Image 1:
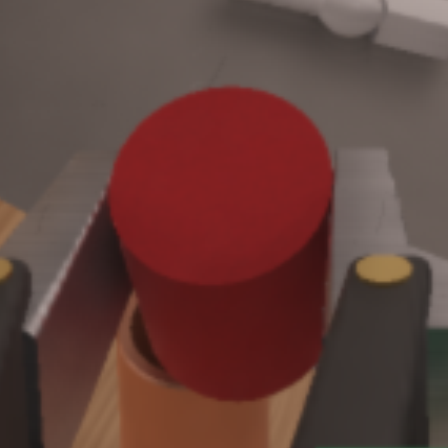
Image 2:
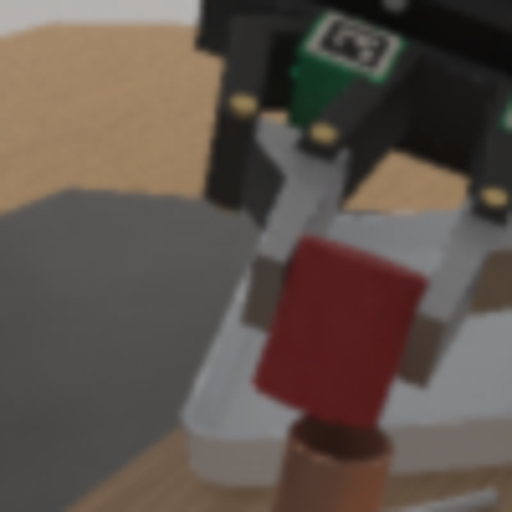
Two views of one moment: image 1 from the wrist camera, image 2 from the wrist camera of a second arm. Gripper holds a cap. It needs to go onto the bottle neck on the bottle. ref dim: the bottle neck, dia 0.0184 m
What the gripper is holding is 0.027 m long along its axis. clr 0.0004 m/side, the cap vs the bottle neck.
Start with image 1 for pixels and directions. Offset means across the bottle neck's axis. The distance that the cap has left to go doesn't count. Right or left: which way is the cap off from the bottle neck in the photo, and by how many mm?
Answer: Right, 5.7 mm
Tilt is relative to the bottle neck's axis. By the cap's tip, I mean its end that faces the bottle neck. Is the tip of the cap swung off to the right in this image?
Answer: Yes.
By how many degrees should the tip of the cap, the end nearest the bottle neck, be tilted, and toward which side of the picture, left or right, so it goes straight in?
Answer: 6° to the left
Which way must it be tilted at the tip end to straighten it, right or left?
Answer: left
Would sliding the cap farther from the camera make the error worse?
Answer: No
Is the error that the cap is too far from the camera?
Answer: No
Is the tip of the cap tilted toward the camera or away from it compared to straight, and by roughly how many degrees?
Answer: Away from the camera, 17°
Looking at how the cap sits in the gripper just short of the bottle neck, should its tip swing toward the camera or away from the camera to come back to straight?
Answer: Its tip should swing 17° toward the camera.
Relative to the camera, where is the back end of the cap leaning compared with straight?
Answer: Toward the camera
